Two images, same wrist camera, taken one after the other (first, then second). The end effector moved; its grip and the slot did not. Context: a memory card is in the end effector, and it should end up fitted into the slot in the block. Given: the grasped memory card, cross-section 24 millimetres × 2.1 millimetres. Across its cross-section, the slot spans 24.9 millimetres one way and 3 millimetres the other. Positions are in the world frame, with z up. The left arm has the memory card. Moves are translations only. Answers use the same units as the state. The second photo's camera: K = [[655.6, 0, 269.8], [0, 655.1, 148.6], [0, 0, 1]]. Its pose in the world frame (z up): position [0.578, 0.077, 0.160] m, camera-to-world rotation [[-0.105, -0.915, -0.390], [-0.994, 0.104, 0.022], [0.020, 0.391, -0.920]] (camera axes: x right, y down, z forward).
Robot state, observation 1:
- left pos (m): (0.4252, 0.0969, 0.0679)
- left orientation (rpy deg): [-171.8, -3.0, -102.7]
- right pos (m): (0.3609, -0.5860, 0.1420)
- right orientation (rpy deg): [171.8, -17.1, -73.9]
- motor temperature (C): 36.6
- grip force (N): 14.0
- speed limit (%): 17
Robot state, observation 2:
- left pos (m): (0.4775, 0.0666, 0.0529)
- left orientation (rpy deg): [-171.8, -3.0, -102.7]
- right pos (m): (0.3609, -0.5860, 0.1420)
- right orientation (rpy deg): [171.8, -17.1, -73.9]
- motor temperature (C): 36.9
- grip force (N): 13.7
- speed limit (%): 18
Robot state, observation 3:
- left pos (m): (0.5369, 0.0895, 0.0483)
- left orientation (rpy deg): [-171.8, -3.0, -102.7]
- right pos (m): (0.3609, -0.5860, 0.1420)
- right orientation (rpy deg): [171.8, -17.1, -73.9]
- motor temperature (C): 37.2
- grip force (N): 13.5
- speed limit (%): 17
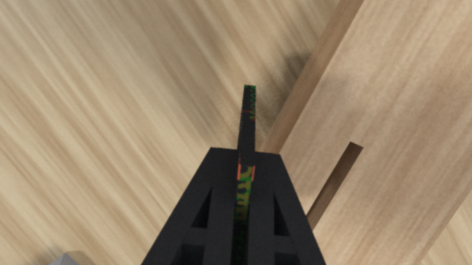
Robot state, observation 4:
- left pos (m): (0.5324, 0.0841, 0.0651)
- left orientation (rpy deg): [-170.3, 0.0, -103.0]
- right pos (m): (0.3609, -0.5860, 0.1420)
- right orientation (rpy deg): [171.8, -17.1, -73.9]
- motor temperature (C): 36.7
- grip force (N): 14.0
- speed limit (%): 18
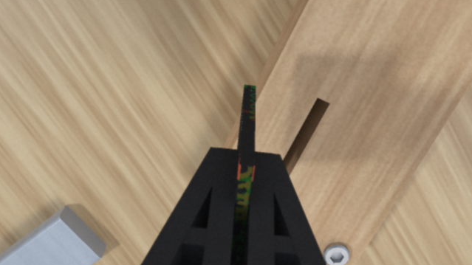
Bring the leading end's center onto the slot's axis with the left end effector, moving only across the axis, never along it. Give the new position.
(0.5231, 0.0740, 0.0651)
